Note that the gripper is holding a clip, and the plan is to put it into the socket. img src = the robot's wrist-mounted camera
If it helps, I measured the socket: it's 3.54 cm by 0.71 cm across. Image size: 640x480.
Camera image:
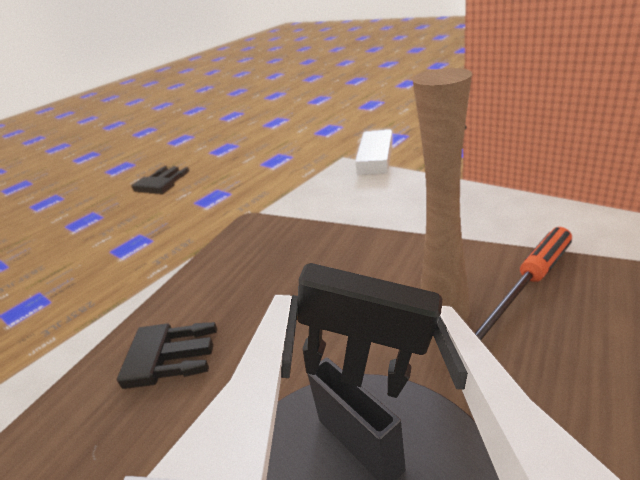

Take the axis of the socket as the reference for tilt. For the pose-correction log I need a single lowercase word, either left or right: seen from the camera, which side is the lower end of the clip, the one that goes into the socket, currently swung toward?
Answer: left
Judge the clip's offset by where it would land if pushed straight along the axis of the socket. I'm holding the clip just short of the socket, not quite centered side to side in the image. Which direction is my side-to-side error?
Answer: Rightward.
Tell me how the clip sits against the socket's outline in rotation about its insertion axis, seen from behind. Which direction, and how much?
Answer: Counterclockwise, 36 degrees
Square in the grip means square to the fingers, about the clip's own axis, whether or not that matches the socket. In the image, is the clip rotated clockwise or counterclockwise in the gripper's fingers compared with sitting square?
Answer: clockwise
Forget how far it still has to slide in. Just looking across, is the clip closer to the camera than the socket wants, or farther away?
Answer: closer
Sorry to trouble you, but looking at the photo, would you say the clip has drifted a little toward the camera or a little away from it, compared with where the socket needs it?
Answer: toward
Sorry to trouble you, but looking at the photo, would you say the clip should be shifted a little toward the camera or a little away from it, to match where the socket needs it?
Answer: away
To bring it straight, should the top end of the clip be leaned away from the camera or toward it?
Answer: Lean it 10 degrees away from the camera.
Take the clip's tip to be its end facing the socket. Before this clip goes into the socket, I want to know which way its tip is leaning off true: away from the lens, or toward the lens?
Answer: Away from the lens
